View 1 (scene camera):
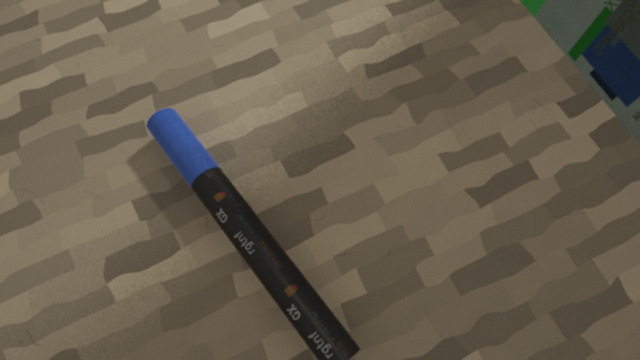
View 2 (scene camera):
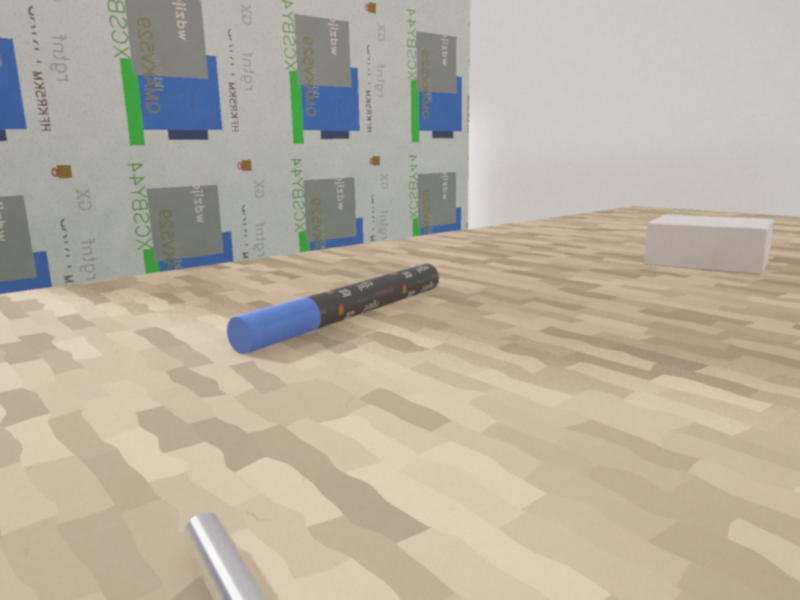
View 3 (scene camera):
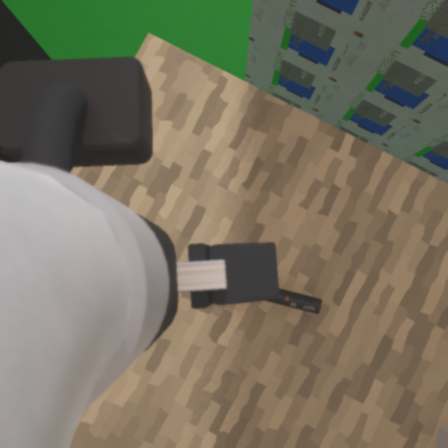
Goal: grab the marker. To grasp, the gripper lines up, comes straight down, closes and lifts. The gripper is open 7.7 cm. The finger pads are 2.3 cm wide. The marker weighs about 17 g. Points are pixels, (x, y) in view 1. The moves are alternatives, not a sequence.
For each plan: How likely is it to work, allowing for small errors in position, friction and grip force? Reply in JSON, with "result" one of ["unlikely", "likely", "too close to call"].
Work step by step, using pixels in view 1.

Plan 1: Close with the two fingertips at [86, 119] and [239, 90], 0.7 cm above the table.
Way in: clear.
The fingers overlap it by 0.9 cm from their tips.
They meet a corner or a slope.
That's too steep for friction to hold.
Answer: {"result": "unlikely"}

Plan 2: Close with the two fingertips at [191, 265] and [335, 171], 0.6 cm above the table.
Way in: clear.
The fingers overlap it by 1.0 cm from their tips.
Width at the pads: 1.5 cm
Once gripped, the pads press on it head-on.
Weight: about 17 g
Center of mass: [243, 227], 0.1 cm horizontally from the middle of where it's gripped
The pads can hold that.
Answer: {"result": "likely"}

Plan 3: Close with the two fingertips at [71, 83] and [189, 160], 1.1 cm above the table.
Way in: a finger hits the marker at [188, 154].
Answer: {"result": "unlikely"}

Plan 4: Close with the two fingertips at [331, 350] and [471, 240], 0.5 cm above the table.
Way in: a finger hits the marker at [314, 325].
Answer: {"result": "unlikely"}
